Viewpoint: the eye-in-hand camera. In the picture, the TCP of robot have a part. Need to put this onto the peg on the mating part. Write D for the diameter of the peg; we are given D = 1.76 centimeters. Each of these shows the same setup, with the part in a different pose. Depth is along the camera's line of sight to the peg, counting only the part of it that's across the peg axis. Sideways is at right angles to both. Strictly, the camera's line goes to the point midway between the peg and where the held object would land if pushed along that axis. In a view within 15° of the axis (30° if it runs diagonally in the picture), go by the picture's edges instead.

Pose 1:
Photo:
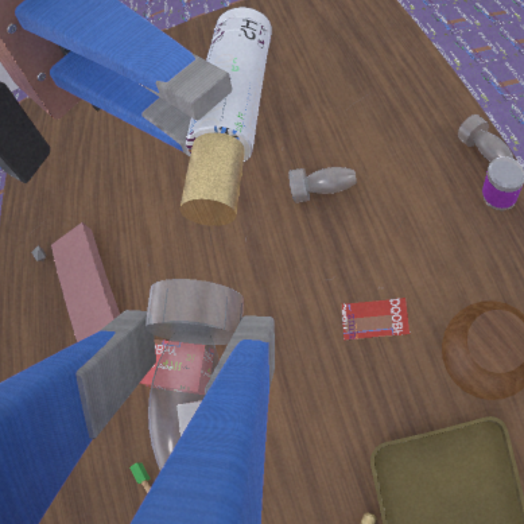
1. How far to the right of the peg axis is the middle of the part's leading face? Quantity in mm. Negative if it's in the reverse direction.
0.0
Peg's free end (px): x=208, y=213

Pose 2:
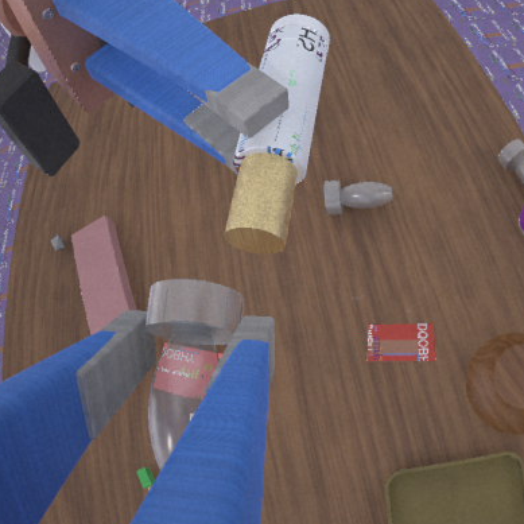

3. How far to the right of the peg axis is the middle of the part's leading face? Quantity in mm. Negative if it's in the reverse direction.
-13.1
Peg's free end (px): x=254, y=241

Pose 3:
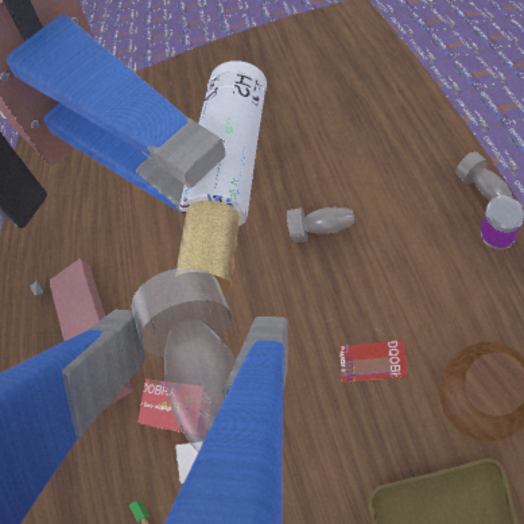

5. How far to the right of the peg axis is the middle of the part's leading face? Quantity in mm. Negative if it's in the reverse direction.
-7.6
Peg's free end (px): x=203, y=283

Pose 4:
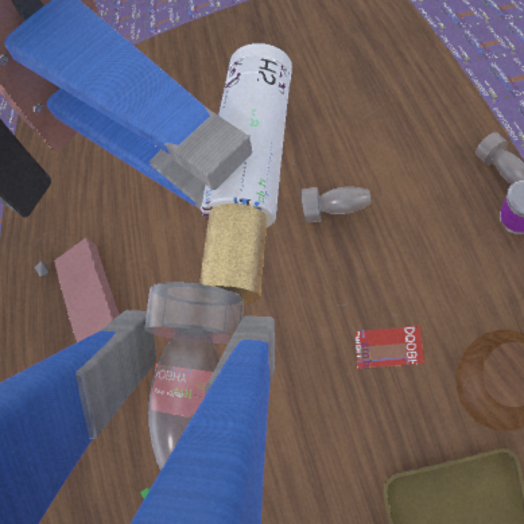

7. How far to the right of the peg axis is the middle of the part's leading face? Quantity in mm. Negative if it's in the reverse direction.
-9.3
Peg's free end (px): x=229, y=295

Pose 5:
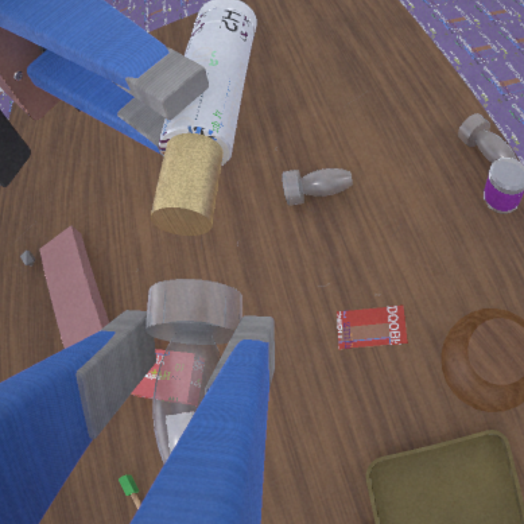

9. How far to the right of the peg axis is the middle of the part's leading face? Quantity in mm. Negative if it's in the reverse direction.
+7.0
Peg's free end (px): x=181, y=222

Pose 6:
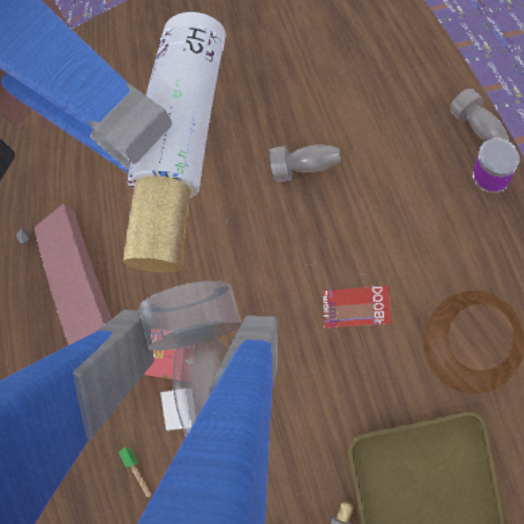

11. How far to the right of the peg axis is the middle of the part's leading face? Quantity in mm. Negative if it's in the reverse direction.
+10.4
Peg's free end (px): x=152, y=265

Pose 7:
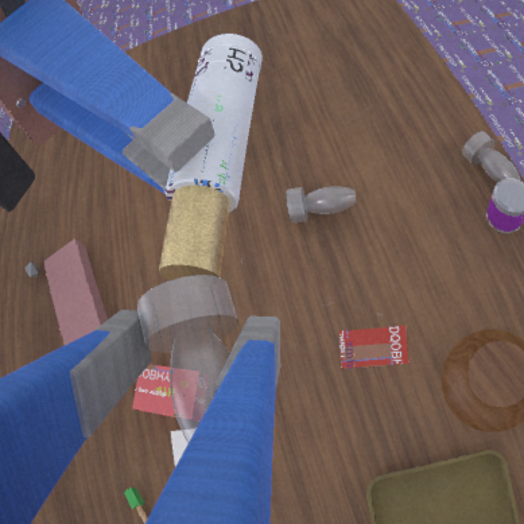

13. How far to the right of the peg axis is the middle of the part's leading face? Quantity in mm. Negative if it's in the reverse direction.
-1.1
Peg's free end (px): x=189, y=276
